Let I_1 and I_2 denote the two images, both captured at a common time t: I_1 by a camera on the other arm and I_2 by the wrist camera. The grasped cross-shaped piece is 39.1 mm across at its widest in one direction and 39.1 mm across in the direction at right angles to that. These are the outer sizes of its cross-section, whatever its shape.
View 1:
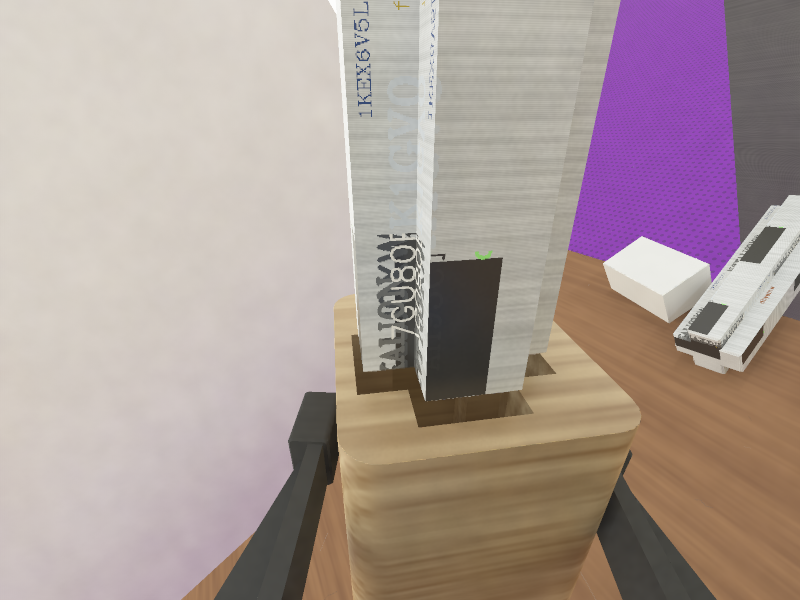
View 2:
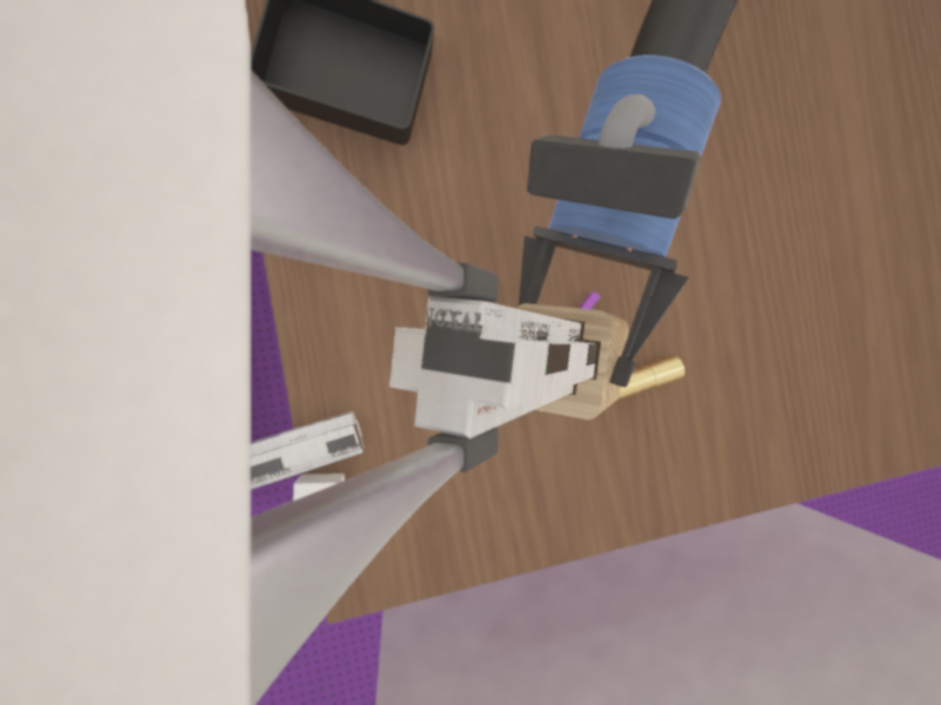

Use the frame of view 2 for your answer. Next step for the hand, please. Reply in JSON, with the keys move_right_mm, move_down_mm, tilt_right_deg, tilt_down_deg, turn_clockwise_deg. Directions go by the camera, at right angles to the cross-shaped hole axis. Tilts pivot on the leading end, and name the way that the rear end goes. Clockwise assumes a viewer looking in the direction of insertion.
{"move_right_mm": -0.4, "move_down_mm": 0.0, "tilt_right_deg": -1, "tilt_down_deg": 0, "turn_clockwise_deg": 0}

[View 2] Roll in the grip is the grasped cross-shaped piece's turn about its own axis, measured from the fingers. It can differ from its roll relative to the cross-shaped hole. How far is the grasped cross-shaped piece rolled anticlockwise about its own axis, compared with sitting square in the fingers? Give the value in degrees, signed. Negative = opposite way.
-7
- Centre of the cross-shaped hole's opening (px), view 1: (446, 352)
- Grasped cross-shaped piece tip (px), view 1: (445, 341)
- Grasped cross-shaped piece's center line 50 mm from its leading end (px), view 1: (460, 93)
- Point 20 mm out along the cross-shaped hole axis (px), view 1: (452, 274)
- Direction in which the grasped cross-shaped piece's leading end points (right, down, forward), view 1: [0.00, 0.88, 0.47]
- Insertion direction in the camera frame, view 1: [-0.01, 0.89, 0.46]
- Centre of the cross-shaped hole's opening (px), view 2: (561, 355)
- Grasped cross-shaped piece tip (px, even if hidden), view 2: (560, 355)
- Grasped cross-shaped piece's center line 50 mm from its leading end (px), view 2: (536, 358)
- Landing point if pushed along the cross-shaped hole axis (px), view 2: (562, 355)
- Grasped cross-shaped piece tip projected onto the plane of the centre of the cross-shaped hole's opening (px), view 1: (444, 353)
